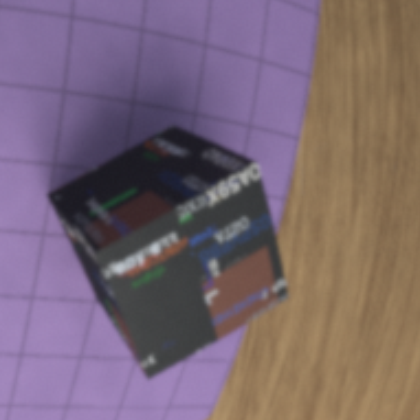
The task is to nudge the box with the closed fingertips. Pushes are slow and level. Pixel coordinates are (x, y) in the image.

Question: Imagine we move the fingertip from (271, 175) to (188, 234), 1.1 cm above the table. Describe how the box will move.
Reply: It slides, and turns clockwise by about 25° (seen from above).
